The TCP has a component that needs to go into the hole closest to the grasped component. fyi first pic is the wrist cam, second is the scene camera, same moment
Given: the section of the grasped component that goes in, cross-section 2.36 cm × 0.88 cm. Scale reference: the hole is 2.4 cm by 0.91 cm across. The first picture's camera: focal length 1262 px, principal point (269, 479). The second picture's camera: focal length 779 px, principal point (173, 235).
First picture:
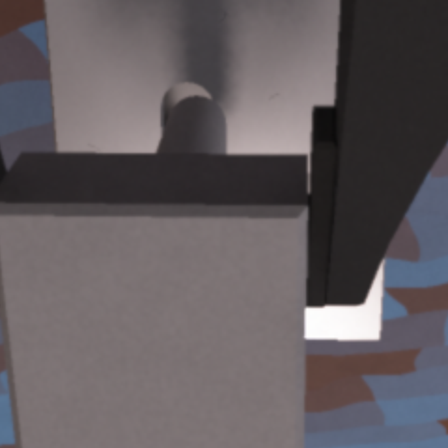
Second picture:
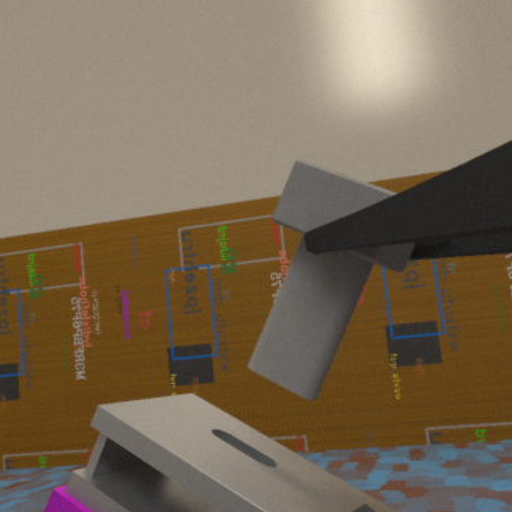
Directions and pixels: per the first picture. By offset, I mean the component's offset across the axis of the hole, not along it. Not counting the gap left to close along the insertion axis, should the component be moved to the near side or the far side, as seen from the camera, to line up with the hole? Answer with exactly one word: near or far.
far

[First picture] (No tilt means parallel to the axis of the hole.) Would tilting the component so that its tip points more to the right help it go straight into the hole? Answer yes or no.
no

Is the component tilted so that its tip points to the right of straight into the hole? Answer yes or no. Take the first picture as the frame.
yes

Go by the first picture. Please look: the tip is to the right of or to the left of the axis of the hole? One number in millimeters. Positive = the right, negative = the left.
2.1

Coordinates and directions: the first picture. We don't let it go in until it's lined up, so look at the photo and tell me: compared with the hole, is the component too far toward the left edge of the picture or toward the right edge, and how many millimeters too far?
Toward the right edge, 2.1 mm
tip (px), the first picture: (198, 173)
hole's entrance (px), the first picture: (188, 153)
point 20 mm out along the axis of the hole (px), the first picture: (181, 190)
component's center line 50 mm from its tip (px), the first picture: (166, 302)
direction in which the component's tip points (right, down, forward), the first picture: [0.03, -0.51, 0.86]
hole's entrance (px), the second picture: (244, 447)
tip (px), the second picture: (281, 382)
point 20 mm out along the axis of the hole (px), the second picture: (267, 390)
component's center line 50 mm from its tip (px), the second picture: (345, 231)
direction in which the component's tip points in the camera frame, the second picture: [-0.38, 0.92, 0.07]
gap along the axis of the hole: 24.7 mm
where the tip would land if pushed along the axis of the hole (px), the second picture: (251, 455)
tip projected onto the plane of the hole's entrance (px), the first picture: (205, 129)
